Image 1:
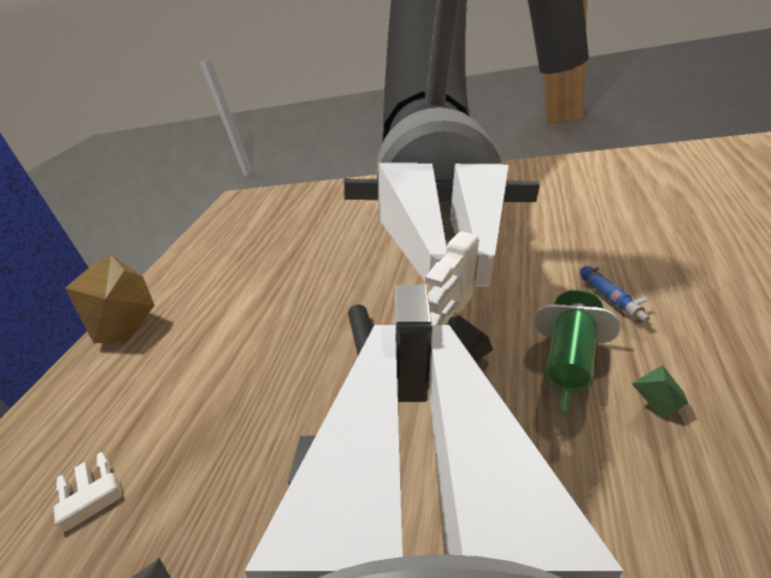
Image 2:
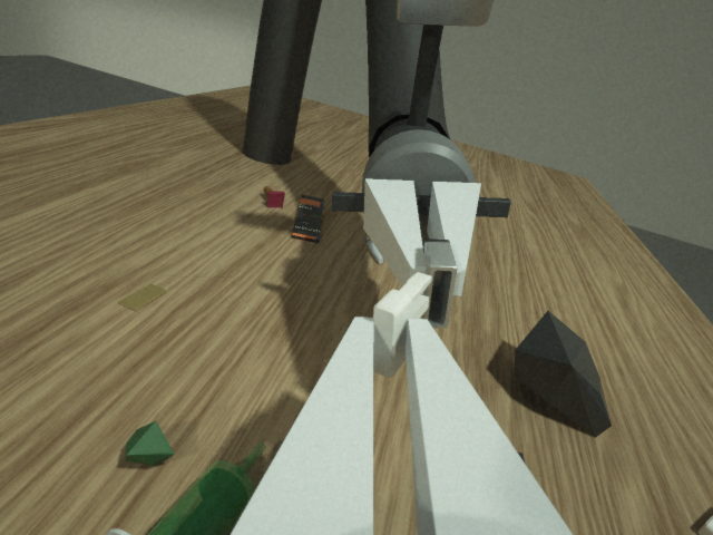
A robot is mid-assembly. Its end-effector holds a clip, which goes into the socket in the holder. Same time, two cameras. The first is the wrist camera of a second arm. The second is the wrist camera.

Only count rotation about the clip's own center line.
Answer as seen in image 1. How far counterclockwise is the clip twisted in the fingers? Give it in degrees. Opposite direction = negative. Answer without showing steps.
0
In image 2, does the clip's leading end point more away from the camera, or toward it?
away
